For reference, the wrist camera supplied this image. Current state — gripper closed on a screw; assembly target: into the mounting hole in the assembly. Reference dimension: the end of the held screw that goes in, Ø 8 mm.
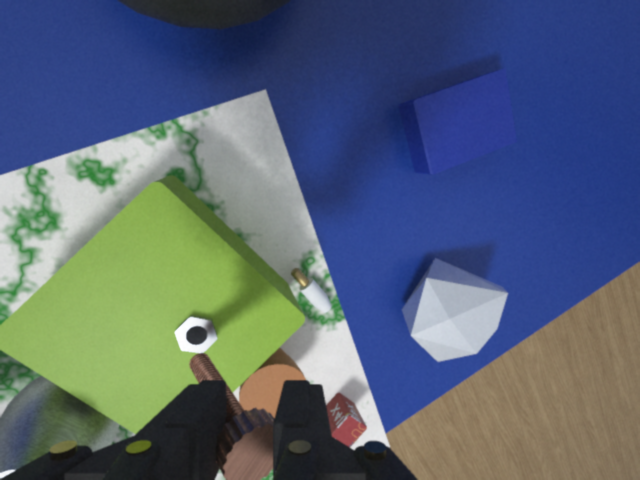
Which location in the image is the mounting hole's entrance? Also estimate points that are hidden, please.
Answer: (196, 335)
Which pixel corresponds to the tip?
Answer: (199, 361)
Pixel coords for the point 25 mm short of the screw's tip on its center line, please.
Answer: (221, 398)
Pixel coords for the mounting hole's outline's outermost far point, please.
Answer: (195, 345)
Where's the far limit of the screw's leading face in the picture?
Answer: (197, 370)
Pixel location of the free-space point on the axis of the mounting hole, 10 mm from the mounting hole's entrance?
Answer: (194, 347)
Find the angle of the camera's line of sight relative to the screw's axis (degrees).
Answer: 36 degrees
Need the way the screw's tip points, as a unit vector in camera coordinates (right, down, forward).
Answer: [-0.56, -0.24, 0.79]
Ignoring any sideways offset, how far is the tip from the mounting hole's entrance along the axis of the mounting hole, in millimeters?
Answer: 13 mm
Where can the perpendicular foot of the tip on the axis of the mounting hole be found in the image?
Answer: (194, 350)
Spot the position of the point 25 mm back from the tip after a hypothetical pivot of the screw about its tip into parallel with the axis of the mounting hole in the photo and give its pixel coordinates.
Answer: (194, 401)
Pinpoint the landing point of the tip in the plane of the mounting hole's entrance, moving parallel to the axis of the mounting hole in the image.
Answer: (200, 345)
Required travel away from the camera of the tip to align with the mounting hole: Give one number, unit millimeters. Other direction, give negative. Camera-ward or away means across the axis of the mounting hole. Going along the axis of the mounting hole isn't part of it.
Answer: -4
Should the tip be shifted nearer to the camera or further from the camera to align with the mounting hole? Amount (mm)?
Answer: Nearer, 4 mm
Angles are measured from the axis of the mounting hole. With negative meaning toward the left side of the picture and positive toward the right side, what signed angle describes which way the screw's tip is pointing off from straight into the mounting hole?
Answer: -20°
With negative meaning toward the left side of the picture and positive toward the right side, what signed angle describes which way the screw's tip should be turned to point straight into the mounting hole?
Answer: +20°
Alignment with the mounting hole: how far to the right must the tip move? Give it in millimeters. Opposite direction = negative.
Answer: -2
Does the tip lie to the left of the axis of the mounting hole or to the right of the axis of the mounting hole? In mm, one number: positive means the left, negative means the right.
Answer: -2
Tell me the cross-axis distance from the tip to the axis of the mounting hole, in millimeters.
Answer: 5 mm
